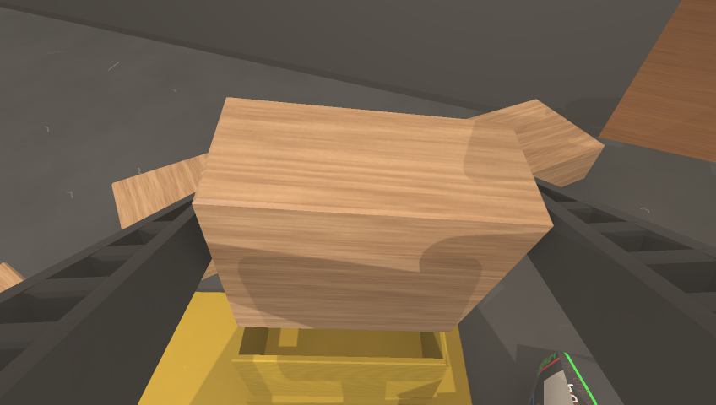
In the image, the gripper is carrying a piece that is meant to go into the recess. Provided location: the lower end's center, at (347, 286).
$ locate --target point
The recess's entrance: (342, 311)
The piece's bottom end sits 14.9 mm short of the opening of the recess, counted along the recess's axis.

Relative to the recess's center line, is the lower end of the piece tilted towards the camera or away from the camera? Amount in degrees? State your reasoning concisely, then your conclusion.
If it were straight, the piece would be seen about 30° from end-on
It's seen about 25° from end-on
Its upper end leans 30 - 25 = 5° towards the camera, so its lower end points away from the camera
Answer: 5° away

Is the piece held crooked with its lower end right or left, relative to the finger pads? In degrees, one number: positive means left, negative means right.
10

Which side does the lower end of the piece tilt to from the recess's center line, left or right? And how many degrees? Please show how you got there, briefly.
Lower end at (347, 286)
50 mm back along its center line: (375, 169)
If it were straight, that would be at (346, 150)
The difference has a component of 28.1 px right
At about 5.37 px/mm, that's 28.1 / 5.37 = 5.2 mm
Its upper end leans asin(5.2 / 50) = 6° that way, so its lower end points left
Answer: 6° left

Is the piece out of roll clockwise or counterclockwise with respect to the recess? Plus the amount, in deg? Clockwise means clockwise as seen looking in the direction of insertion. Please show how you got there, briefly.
Across its lower end, its midline runs from (248, 282) to (440, 290)
Matched to the recess, that would run from (249, 279) to (440, 293)
So it's rolled about 2° counterclockwise
Answer: 2° counterclockwise

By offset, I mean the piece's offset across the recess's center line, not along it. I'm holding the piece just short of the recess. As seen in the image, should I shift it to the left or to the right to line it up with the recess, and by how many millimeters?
To the left, 1.4 mm

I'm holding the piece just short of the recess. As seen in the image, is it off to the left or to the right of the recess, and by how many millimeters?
To the right, 1.4 mm

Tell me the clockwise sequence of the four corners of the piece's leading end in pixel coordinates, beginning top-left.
(255, 246), (434, 254), (446, 330), (241, 325)

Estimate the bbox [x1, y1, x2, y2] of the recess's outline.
[238, 271, 443, 358]

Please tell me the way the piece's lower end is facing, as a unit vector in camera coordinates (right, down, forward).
[-0.13, 0.61, 0.78]

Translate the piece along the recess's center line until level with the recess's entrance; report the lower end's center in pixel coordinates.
(347, 310)
